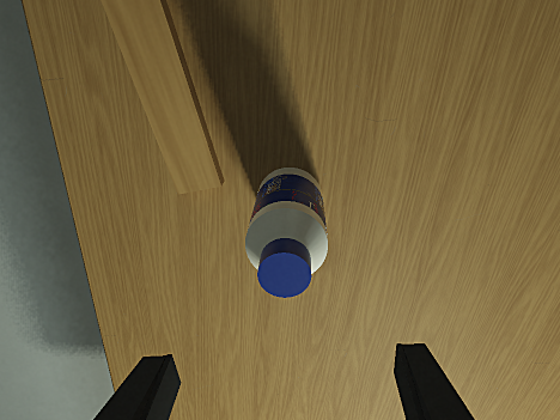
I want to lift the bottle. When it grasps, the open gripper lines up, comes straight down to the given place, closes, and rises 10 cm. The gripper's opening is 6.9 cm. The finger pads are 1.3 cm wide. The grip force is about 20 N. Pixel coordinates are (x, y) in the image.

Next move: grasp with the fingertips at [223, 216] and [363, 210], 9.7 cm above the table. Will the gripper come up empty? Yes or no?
Yes
